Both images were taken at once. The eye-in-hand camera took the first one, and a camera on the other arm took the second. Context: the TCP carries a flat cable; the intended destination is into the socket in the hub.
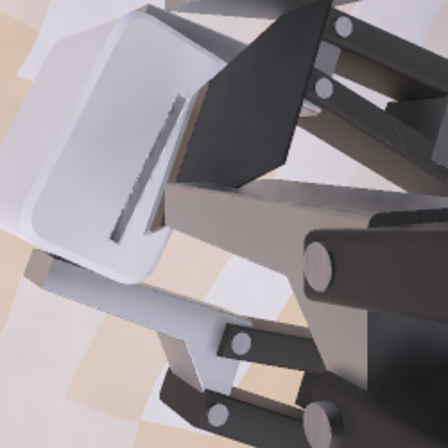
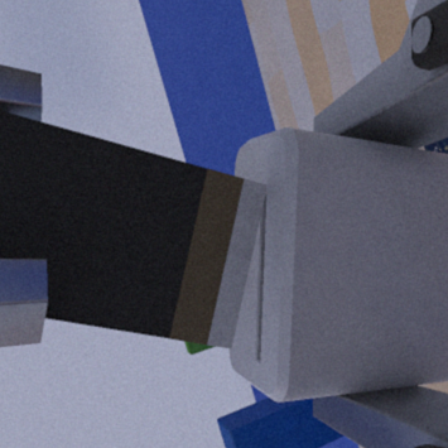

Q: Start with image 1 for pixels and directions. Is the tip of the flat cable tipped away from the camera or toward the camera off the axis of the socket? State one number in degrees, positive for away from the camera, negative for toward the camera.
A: 7

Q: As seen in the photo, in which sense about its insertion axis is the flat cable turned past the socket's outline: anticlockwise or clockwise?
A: anticlockwise

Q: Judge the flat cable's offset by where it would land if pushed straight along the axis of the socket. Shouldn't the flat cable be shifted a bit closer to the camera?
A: Yes

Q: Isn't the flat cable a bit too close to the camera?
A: No

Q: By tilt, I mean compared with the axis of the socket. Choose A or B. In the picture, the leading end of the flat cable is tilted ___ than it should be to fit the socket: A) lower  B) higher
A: A

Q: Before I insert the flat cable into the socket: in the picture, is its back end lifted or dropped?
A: Lifted

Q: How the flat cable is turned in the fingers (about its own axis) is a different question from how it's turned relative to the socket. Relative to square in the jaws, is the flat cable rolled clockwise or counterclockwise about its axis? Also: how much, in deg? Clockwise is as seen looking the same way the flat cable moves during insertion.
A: Clockwise, 24°
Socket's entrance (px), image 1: (149, 167)
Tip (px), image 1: (170, 163)
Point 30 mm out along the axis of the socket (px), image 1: (224, 174)
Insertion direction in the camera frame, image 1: [-0.49, -0.01, 0.87]
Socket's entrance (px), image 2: (260, 277)
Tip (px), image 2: (249, 266)
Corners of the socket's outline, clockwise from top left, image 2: (261, 193), (266, 192), (259, 361), (255, 359)
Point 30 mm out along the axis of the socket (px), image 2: (66, 276)
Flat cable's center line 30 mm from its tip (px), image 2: (50, 222)
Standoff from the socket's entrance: 3 mm
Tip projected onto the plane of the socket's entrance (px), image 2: (266, 266)
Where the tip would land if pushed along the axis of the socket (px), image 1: (164, 162)

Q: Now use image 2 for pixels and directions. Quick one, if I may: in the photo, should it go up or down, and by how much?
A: Down, 2 mm
